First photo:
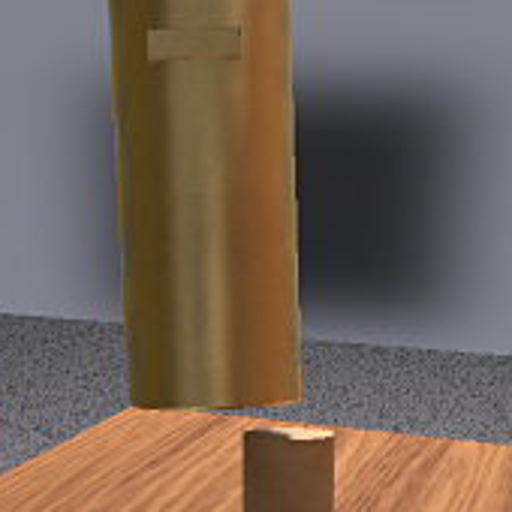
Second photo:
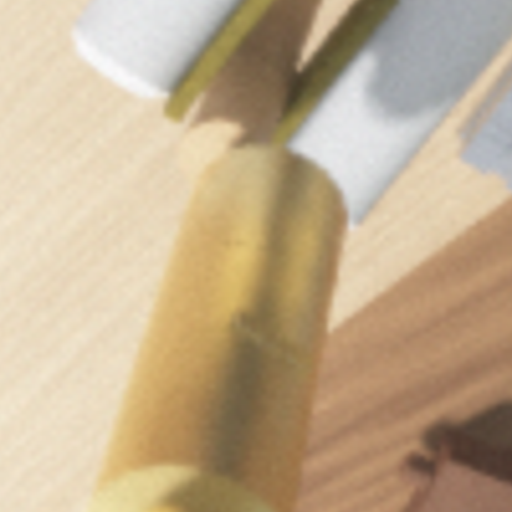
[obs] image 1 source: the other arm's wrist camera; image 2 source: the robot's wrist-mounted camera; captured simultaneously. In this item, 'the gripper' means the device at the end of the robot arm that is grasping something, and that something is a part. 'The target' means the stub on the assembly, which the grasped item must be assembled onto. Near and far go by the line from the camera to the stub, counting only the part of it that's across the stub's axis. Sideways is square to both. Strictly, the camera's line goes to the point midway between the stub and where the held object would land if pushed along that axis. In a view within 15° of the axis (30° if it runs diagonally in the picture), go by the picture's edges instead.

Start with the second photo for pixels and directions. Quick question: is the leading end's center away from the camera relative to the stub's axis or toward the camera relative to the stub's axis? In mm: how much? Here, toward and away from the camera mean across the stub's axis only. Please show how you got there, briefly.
The second photo: leading end at (268, 212), stub at (220, 159)
The first photo: leading end at (215, 403), stub at (288, 433)
Let g be the gap along the axis, d the offset away from the second photo's camera, and s the offset to the right in the second photo
s ≈ 6.1 mm
In the second photo it looks 3.2 mm out along the axis: 0.5 g + 0.87 d - 0.04 s = 3.2
In the first photo it looks 2.7 mm out along the axis: 0.99 g + 0.12 d - 0.04 s = 2.7
Solving: g = 2.7 mm, d = 2.4 mm
Answer: away, 2.4 mm

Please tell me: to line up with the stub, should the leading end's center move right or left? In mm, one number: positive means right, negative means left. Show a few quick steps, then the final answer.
Leading end at (268, 212), stub at (220, 159)
Gap along the axis ≈ 2.7 mm
Pushed straight on, it lands at (272, 199)
Its miss has a component of 62.6 px right
Scale that way ≈ 10.28 px/mm
Offset = 62.6 / 10.28 = 6.1 mm
Answer: -6.1

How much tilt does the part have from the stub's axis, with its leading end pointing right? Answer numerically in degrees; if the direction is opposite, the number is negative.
-1
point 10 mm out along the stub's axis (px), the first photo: (288, 320)
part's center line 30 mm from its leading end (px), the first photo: (201, 48)
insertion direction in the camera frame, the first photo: [0.00, 0.98, 0.20]
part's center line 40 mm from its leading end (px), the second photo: (196, 492)
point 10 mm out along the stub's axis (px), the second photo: (200, 210)
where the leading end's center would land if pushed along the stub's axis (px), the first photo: (215, 432)
